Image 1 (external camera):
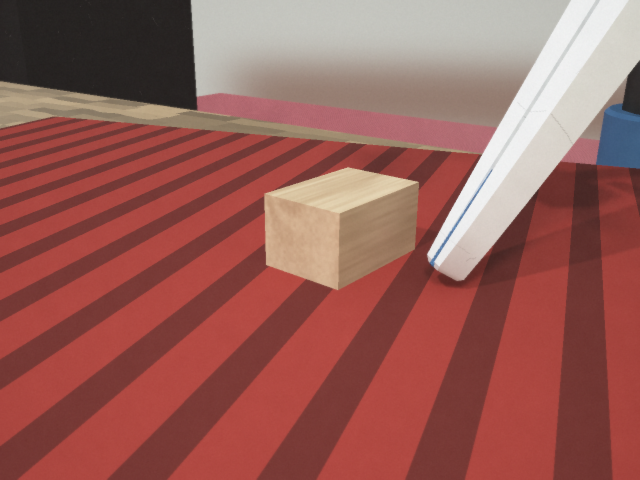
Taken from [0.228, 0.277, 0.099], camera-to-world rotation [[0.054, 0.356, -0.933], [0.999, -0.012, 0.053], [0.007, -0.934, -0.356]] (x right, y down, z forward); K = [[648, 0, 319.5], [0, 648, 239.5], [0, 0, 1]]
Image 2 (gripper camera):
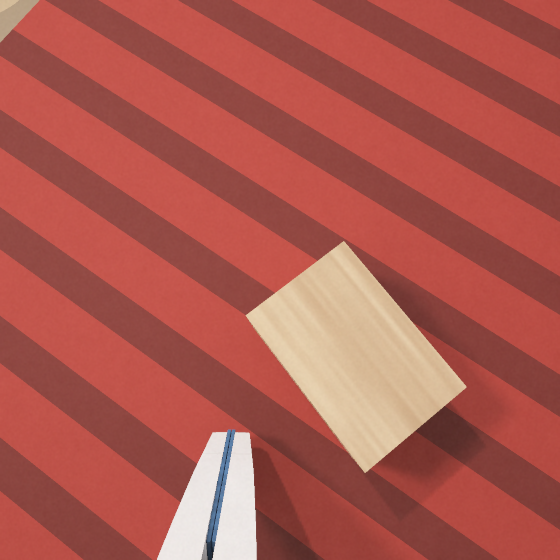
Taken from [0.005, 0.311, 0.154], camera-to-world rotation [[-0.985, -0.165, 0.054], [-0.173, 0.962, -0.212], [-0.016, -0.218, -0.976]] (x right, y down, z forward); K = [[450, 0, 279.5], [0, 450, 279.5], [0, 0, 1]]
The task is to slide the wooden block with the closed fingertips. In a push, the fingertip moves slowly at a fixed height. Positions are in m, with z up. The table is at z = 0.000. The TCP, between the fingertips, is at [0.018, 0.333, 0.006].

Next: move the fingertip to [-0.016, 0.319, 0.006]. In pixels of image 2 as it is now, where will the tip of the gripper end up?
[347, 417]

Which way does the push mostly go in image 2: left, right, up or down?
right

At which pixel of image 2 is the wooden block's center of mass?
[347, 353]

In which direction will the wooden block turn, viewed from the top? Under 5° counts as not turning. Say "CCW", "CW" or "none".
CCW
